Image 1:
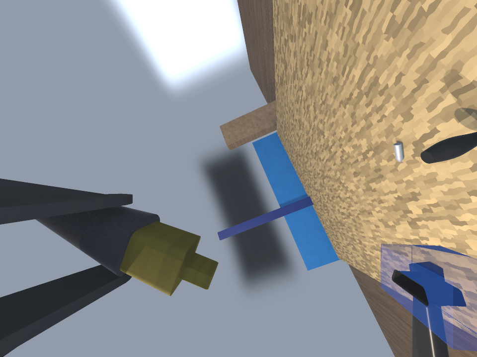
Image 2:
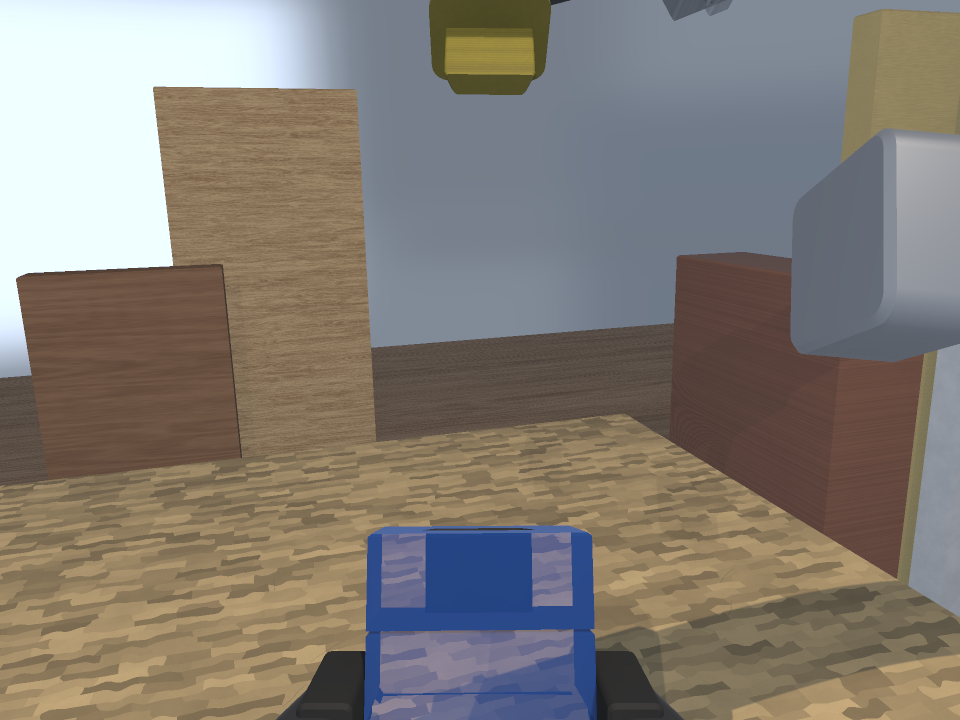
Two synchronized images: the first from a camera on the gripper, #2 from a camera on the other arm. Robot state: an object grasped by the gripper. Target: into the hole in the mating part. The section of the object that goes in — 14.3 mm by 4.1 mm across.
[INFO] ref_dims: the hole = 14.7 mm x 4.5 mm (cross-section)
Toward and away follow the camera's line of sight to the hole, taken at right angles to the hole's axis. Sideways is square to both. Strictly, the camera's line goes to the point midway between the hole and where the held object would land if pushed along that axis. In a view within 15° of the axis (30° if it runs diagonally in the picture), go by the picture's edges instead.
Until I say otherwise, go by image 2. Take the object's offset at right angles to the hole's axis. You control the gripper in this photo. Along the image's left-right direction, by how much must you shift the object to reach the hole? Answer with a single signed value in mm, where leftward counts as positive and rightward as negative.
+2 mm
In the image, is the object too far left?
No
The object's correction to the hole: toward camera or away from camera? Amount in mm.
Toward camera, 1 mm.
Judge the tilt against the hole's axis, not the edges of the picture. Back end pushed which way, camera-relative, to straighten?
Toward the camera.
